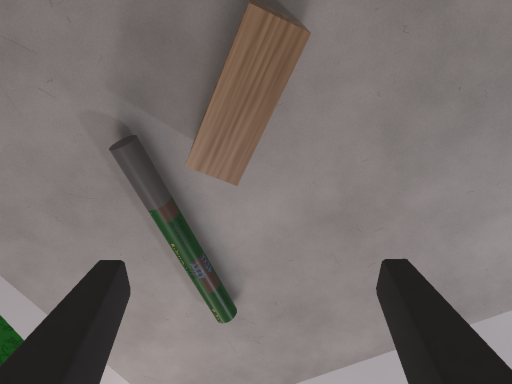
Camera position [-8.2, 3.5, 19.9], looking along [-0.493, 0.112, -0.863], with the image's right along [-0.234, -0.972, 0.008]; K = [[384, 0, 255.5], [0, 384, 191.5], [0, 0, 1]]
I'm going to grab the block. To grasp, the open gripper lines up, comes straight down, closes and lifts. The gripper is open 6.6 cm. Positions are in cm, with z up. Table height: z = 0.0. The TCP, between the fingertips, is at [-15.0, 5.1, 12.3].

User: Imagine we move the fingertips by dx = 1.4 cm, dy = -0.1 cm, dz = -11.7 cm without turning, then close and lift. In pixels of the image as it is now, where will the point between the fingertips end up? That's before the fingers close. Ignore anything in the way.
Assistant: [247, 95]

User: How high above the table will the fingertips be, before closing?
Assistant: 0.6 cm

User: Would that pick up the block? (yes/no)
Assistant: yes
